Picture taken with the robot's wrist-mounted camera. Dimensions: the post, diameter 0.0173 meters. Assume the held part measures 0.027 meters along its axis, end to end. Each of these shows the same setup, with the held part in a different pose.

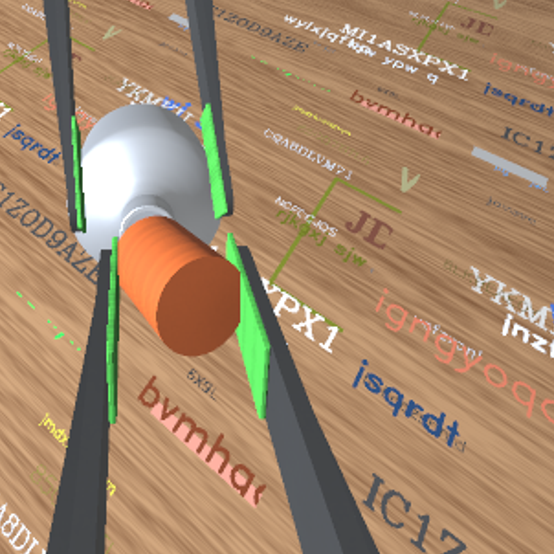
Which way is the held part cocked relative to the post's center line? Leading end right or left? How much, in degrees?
21 degrees left
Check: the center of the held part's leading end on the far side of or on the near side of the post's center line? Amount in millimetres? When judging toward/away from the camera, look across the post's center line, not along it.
2.5 mm to the near side
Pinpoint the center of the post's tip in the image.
[148, 233]
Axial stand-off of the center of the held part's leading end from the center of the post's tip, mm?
20.6 mm

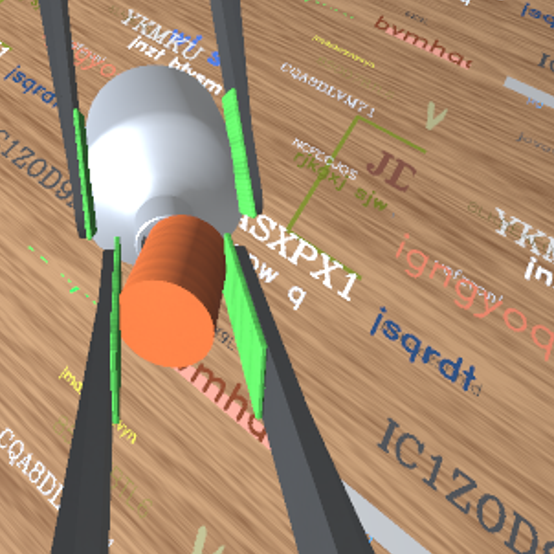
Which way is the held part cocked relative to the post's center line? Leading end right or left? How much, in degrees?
17 degrees right
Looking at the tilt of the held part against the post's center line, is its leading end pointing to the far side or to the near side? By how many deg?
3 degrees to the far side
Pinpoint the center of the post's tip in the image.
[167, 245]
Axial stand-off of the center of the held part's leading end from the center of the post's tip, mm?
3.2 mm

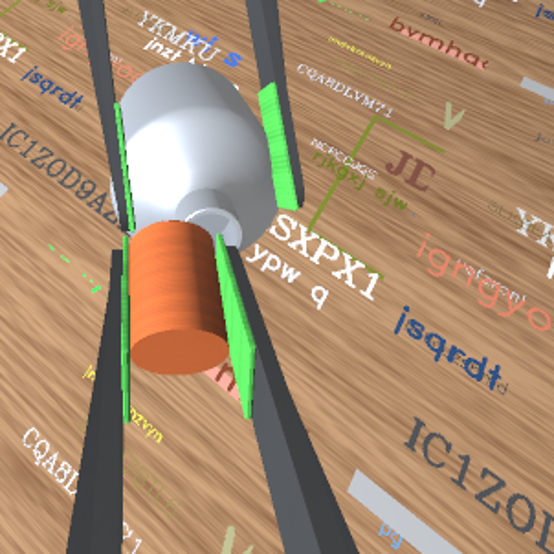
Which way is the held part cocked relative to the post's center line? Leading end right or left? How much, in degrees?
4 degrees right
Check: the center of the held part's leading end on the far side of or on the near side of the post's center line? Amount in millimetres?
2.6 mm to the near side
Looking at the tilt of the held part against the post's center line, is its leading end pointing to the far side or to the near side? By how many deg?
21 degrees to the near side
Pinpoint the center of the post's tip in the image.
[211, 237]
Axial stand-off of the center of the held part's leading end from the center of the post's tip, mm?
4.2 mm

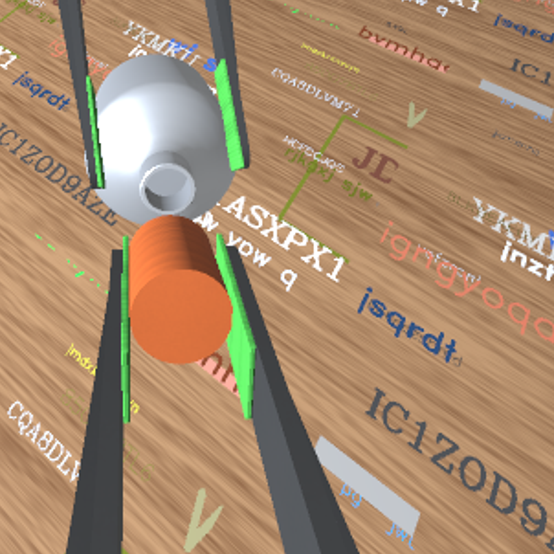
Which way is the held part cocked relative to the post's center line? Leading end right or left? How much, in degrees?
1 degree left
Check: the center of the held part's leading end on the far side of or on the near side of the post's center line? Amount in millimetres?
5.2 mm to the far side
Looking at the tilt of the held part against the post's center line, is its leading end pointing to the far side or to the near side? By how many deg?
4 degrees to the far side
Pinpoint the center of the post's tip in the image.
[168, 190]
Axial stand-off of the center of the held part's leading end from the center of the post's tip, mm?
26.1 mm

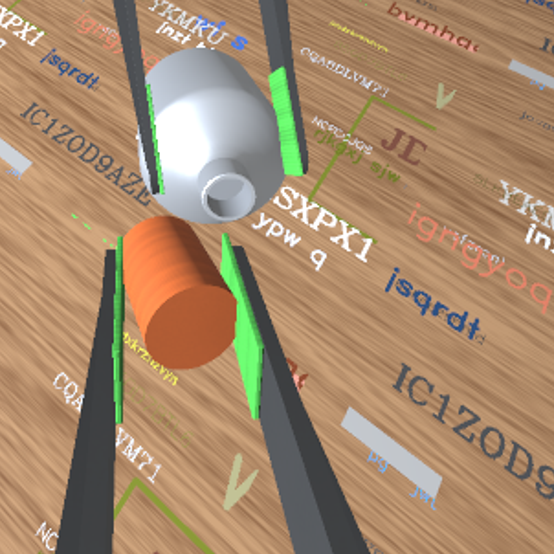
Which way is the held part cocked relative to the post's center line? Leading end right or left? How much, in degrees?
13 degrees left
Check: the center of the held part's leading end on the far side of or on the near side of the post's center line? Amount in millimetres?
7.4 mm to the near side
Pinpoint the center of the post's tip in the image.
[229, 198]
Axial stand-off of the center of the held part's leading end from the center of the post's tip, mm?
28.9 mm

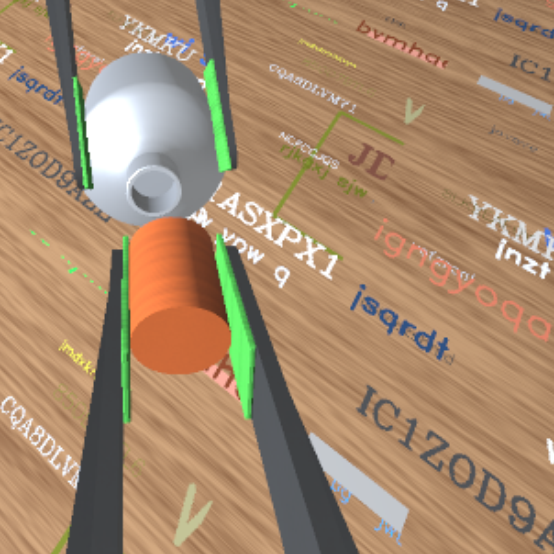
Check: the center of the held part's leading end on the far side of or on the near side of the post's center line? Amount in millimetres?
3.7 mm to the far side
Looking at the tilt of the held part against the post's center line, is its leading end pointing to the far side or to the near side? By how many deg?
12 degrees to the near side
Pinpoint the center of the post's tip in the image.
[154, 192]
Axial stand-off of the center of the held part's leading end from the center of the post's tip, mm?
25.4 mm
